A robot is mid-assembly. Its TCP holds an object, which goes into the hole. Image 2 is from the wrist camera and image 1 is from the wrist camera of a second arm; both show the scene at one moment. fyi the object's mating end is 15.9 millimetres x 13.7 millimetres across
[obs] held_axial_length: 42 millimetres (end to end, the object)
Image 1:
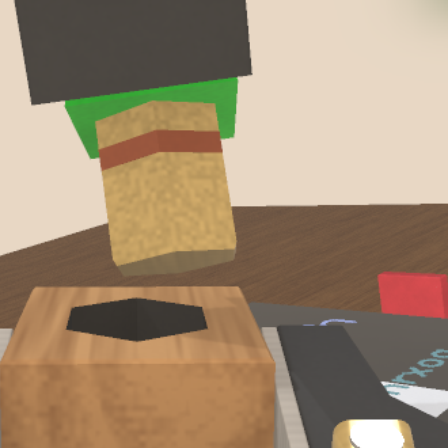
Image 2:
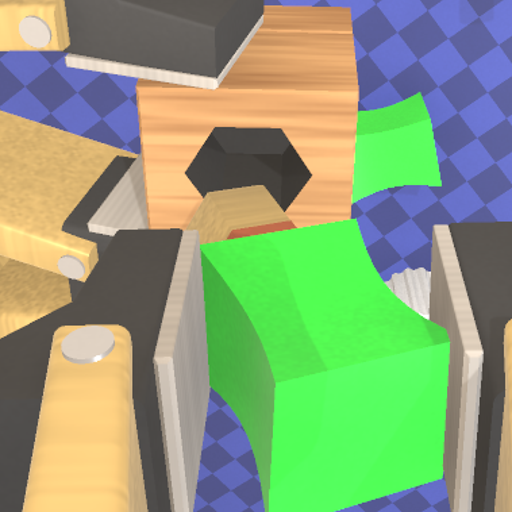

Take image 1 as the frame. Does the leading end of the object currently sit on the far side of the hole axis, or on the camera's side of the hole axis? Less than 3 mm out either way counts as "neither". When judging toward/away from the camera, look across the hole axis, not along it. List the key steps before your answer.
Image 1: tip at [177, 263], hole at [136, 317]
Image 2: tip at [232, 229], hole at [248, 174]
Let g be the gap along the axis, d the offset away from image 1's camera, and s the offset to the right in image 1
s ≈ 4.6 mm
In image 1 it looks 6.2 mm out along the axis: 0.96 g + 0.28 d - 0.01 s = 6.2
In image 2 it looks -1.5 mm across the axis (right is positive): 1.0 d + 0.06 s = -1.5
Solving: g = 7.0 mm, d = -1.8 mm
Answer: neither
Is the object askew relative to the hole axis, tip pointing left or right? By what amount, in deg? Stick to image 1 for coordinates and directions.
8° right
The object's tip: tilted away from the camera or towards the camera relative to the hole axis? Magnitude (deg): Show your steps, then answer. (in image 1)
If it were straight, the object would be seen about 77° from end-on
It's seen about 100° from end-on
Its back end leans 100 - 77 = 23° away from the camera, so its tip points towards the camera
Answer: 23° towards
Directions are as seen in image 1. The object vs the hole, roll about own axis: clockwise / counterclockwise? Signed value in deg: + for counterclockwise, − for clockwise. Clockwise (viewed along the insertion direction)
-4
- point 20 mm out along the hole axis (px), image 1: [136, 147]
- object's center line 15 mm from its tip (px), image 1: [159, 138]
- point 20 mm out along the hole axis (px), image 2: [240, 267]
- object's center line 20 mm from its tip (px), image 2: [285, 310]
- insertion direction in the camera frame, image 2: [-0.01, -0.54, 0.84]
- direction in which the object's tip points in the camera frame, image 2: [-0.40, -0.39, 0.83]
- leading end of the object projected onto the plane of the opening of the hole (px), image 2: [236, 199]
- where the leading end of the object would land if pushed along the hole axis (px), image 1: [176, 322]
